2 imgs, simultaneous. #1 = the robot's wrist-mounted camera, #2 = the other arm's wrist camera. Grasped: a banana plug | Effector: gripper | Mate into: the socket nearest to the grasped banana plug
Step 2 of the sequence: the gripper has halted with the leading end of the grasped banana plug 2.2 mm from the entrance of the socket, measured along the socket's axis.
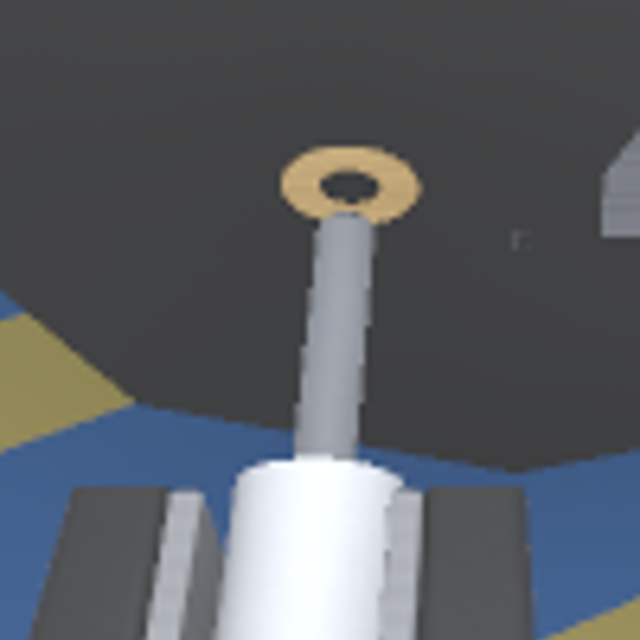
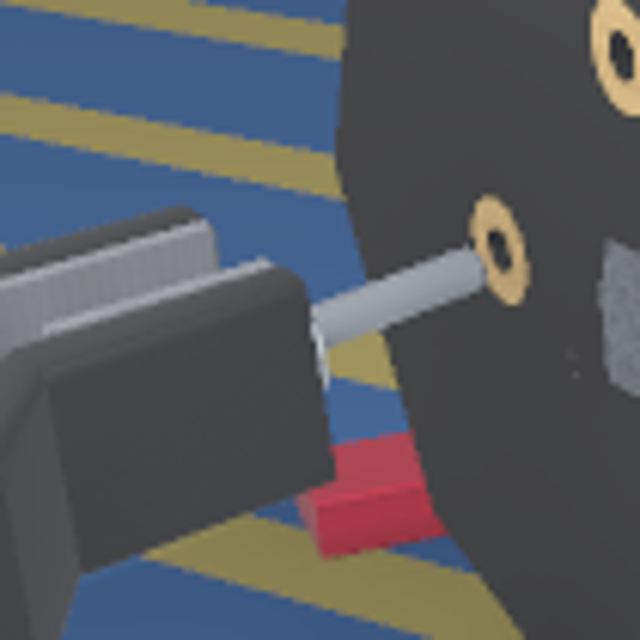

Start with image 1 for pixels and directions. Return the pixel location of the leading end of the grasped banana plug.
(347, 220)
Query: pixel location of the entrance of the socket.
(350, 186)
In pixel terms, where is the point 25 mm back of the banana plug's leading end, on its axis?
(309, 612)
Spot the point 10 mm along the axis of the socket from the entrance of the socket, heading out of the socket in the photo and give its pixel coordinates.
(336, 317)
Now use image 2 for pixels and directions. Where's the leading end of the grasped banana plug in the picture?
(479, 265)
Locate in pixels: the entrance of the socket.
(500, 250)
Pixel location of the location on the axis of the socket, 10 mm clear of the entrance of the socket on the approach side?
(400, 278)
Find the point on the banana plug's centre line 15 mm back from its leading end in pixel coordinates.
(329, 323)
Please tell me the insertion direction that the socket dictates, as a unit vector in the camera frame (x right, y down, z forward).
[0.83, -0.23, 0.50]
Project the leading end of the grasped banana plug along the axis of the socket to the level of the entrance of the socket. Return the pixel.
(500, 259)
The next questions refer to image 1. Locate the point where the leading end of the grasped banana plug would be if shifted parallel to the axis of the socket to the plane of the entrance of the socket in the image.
(350, 193)
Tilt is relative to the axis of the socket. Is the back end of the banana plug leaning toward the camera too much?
No
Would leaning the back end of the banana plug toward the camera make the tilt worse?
No
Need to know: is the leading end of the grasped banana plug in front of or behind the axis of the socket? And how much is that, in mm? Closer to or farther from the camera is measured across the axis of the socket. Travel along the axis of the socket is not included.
Behind, 1 mm
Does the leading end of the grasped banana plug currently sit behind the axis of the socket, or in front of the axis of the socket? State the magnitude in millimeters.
Behind, 1 mm
